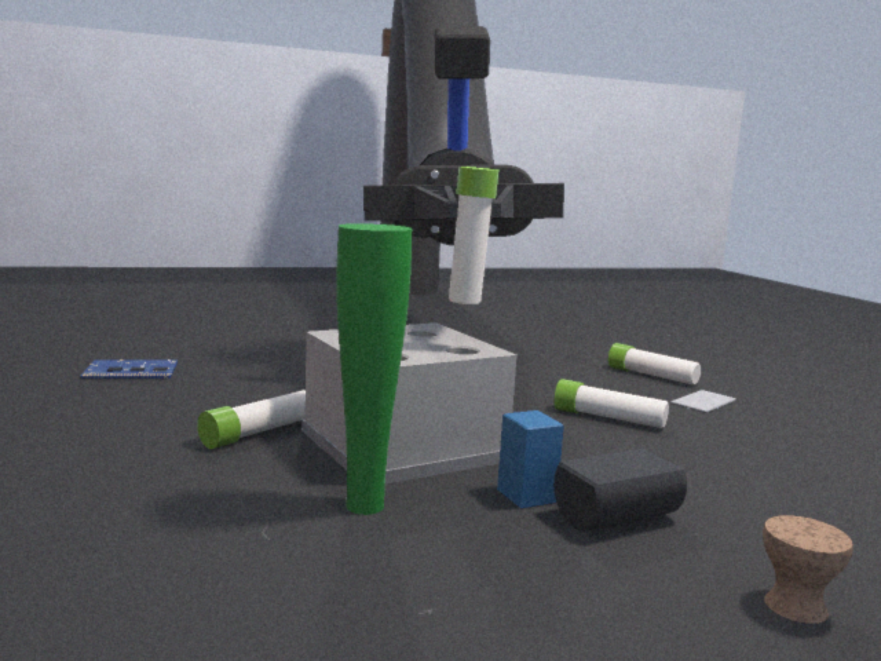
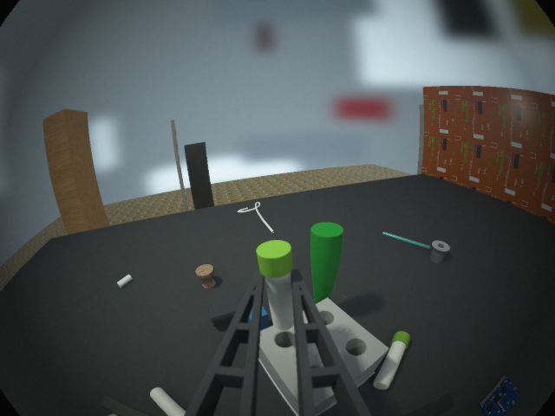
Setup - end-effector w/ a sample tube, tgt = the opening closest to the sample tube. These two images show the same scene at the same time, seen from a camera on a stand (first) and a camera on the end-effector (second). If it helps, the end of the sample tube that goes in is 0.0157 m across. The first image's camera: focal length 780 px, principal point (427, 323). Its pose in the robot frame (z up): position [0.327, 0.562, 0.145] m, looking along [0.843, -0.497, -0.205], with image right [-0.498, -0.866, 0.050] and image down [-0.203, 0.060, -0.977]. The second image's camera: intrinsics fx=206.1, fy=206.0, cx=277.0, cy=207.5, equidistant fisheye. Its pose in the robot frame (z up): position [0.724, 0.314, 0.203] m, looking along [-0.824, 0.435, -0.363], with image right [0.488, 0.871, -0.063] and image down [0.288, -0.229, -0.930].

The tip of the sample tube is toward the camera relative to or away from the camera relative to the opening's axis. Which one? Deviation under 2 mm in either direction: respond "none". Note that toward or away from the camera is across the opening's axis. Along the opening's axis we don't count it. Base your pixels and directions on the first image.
none
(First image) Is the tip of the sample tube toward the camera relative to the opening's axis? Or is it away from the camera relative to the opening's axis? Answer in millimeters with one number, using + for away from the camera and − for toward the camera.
1
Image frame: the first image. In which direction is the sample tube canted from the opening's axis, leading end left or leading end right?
Left
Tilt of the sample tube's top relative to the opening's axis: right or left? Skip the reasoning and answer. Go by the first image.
Right
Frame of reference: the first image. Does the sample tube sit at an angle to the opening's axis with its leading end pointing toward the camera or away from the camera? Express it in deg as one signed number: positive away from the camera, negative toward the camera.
1.2
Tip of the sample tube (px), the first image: (464, 301)
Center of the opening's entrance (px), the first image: (461, 350)
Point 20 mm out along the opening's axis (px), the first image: (464, 310)
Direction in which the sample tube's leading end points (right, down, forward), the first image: [-0.10, 0.97, 0.23]
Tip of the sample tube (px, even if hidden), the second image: (284, 322)
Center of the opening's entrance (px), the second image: (285, 338)
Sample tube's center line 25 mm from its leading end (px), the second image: (280, 299)
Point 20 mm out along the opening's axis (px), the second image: (284, 324)
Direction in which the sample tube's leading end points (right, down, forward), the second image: [0.11, 0.93, 0.34]
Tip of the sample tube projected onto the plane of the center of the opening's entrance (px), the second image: (285, 339)
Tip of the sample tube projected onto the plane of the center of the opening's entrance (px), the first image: (461, 349)
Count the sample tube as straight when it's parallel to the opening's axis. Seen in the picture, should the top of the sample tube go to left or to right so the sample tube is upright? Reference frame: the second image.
right
